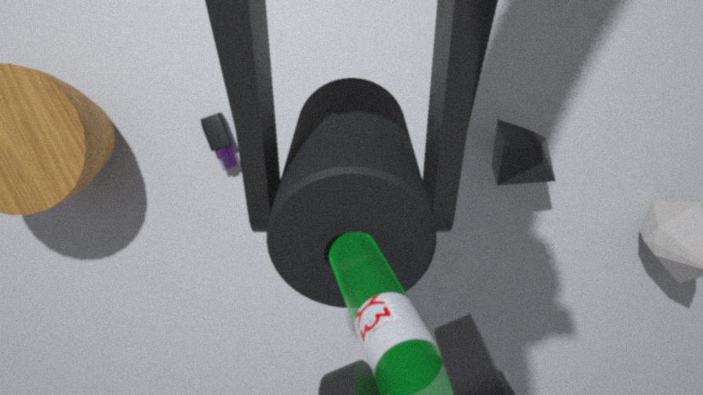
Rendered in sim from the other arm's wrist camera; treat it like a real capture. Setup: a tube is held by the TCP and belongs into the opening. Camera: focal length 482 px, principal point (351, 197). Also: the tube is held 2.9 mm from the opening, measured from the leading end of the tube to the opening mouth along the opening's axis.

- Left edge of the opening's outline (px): (323, 254)
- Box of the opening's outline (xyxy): [323, 233, 374, 274]
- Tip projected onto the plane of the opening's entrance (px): (352, 243)
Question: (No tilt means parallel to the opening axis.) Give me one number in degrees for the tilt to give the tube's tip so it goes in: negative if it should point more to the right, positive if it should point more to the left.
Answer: -13°
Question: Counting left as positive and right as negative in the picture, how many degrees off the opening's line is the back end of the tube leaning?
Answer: -13°
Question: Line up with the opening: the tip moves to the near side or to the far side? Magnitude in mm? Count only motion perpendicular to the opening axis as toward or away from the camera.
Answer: Far side, 2.7 mm
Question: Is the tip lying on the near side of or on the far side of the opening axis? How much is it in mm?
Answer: Near side, 2.7 mm
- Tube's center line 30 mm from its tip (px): (398, 347)
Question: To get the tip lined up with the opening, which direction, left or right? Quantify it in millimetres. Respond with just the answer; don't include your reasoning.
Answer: Left, 0.7 mm
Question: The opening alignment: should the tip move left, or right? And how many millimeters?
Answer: Left, 0.7 mm
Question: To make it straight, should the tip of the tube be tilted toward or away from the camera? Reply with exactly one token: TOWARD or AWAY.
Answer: TOWARD
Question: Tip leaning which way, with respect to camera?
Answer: Away from the camera.
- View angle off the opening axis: 36°
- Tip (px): (352, 251)
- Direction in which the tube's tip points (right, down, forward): [-0.23, -0.38, 0.90]
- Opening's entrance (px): (349, 254)
